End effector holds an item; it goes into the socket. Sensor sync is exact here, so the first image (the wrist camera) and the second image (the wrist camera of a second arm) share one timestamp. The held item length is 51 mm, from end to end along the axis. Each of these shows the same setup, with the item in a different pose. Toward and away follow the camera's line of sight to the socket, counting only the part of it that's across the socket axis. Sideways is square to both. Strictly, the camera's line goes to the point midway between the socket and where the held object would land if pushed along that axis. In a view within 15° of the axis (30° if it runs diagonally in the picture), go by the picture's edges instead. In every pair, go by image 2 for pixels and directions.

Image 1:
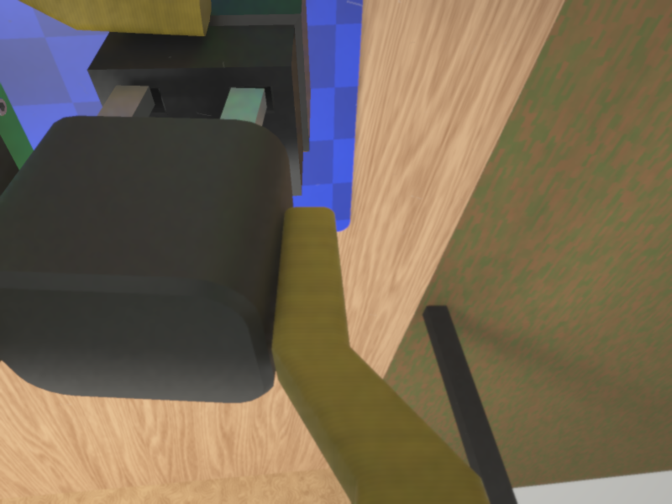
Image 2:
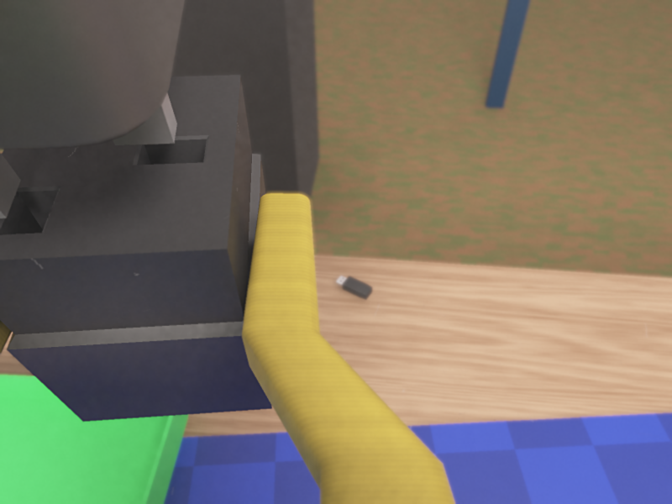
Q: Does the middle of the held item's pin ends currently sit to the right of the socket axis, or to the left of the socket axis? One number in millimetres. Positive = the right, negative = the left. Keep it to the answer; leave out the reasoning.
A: -2.5

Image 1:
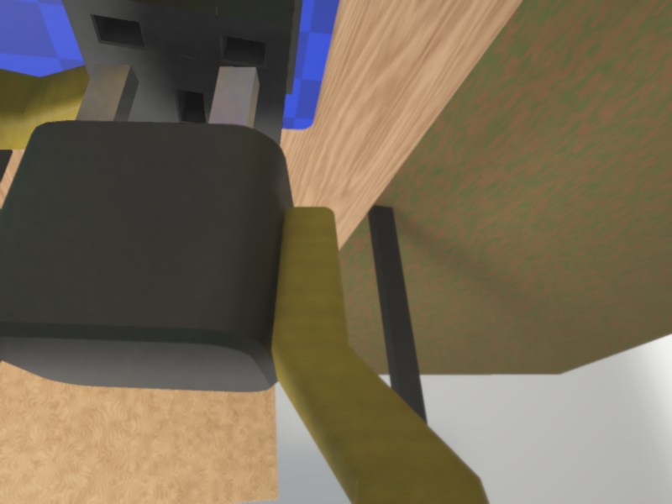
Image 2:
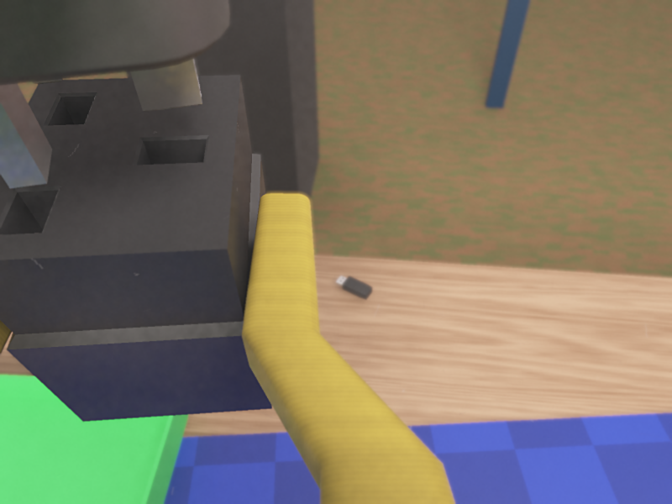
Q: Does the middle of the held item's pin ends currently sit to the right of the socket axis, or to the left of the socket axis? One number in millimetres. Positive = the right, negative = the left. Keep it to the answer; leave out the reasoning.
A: 1.9

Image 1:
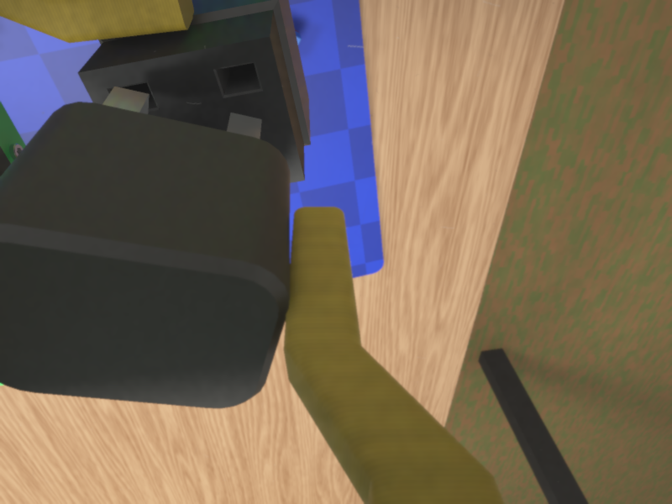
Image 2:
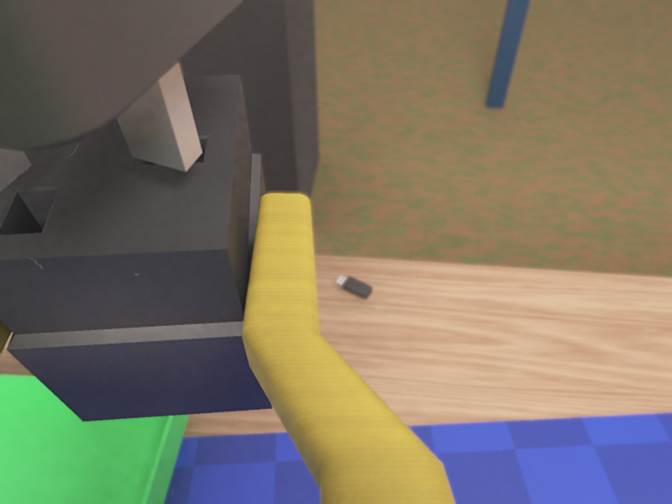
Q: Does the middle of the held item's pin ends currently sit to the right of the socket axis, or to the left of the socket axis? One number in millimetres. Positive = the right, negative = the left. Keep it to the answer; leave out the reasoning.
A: 0.5

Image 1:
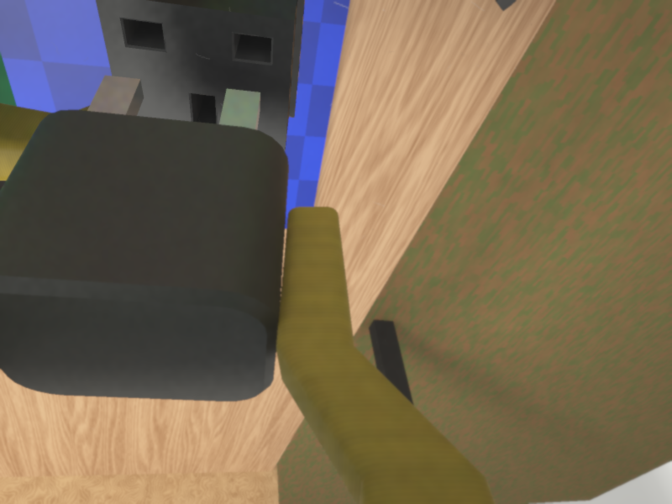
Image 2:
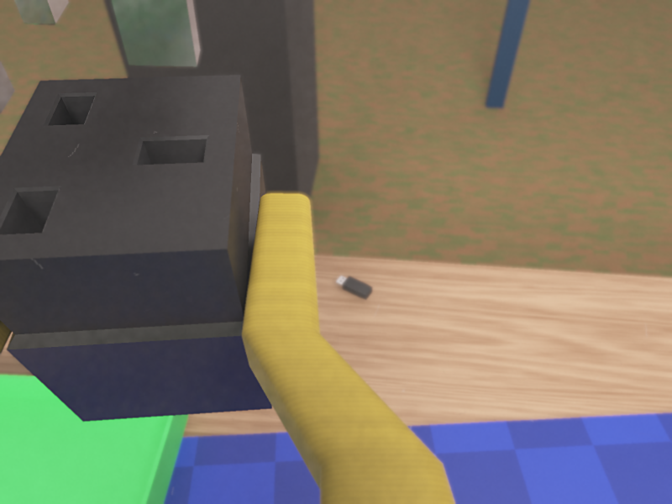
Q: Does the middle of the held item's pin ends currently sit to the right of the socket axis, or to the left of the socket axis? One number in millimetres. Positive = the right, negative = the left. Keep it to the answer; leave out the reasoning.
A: 2.4
